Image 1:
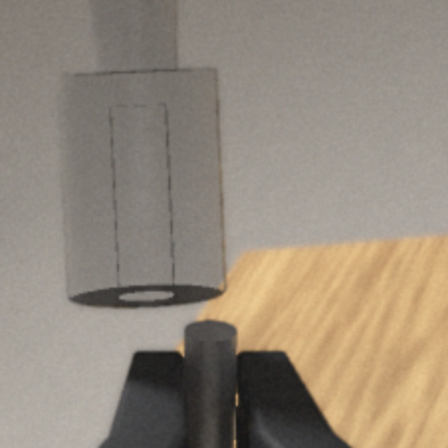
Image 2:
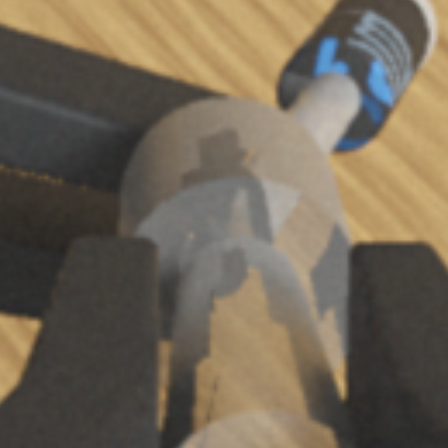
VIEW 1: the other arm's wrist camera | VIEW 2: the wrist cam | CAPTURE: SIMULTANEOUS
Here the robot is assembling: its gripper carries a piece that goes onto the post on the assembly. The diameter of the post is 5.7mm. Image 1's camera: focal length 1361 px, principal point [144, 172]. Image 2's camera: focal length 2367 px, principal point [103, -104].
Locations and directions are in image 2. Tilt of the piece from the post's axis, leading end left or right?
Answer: left
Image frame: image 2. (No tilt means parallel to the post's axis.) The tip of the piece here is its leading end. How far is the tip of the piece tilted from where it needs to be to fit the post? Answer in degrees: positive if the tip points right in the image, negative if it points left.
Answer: -13.7°
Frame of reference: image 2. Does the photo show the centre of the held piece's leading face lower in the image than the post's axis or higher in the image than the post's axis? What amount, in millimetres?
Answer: higher, 6.3 mm
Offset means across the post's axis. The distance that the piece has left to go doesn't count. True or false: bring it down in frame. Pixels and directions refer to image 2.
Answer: True
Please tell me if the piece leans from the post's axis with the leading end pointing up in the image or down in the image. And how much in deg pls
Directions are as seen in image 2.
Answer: up, 0.1°
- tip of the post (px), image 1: [210, 330]
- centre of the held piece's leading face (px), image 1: [146, 296]
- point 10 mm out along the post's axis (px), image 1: [211, 239]
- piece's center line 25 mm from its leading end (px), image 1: [135, 53]
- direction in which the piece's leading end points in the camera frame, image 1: [0.05, 1.00, 0.06]
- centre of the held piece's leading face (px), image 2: [228, 201]
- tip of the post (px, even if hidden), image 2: [213, 264]
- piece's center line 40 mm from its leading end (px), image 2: [249, 385]
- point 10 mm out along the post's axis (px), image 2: [185, 303]
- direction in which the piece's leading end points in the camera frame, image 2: [0.02, -0.15, 0.99]
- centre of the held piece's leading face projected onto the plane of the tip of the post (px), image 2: [237, 189]
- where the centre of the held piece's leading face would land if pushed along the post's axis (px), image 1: [146, 327]
